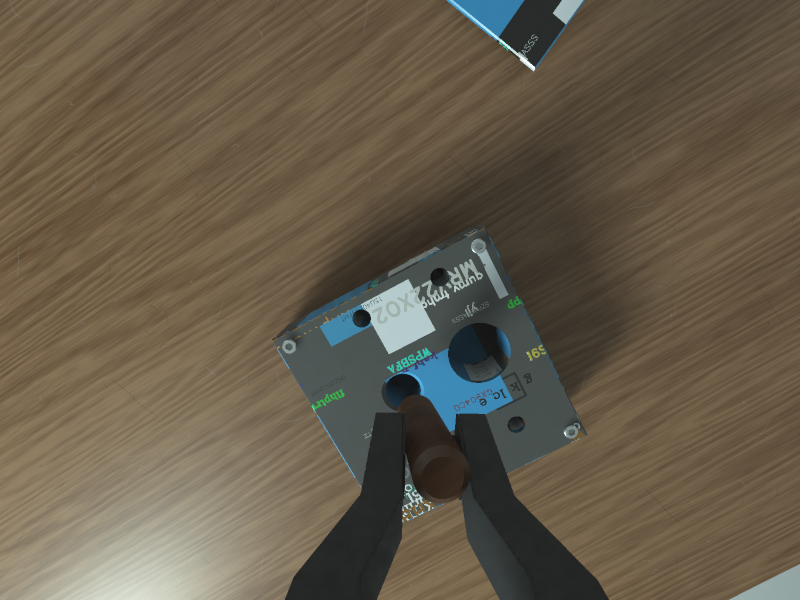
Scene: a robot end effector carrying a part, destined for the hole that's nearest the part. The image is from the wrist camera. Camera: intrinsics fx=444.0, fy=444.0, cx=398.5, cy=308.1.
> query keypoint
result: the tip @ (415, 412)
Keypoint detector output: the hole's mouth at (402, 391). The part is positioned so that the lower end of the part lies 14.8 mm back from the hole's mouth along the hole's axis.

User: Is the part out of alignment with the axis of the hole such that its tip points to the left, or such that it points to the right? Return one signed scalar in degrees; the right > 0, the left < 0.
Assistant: -5
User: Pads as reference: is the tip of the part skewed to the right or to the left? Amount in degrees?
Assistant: Left, 4°
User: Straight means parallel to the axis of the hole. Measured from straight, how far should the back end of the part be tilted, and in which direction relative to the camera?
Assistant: 9°, away from the camera
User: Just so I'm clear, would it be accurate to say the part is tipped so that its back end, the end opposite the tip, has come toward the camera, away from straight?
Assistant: Yes
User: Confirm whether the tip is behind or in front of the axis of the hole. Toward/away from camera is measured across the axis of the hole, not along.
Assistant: Behind
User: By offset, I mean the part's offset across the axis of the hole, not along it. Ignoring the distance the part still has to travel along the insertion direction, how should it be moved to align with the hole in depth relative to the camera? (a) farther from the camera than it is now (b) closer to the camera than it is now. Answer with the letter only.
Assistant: b
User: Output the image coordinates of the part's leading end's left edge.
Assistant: (401, 413)
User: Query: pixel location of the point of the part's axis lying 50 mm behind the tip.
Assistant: (436, 462)
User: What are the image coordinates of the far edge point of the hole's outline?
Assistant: (403, 408)
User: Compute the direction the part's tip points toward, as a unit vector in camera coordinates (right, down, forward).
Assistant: [-0.07, -0.02, 1.00]
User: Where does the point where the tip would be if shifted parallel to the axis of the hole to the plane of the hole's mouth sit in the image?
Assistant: (414, 397)
